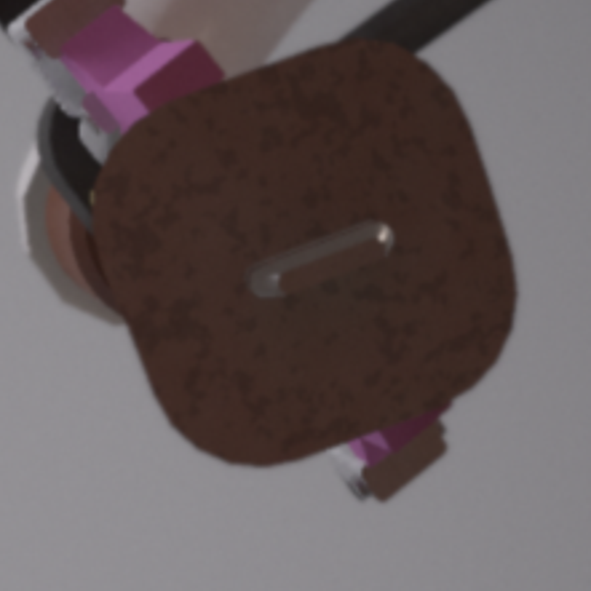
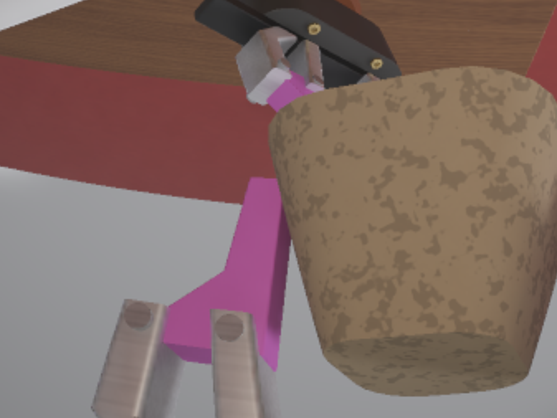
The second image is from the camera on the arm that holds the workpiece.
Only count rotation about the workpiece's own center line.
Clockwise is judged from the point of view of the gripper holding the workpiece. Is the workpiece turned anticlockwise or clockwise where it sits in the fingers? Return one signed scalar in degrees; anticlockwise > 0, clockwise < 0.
+16
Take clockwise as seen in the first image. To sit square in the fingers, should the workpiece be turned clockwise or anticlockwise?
anticlockwise
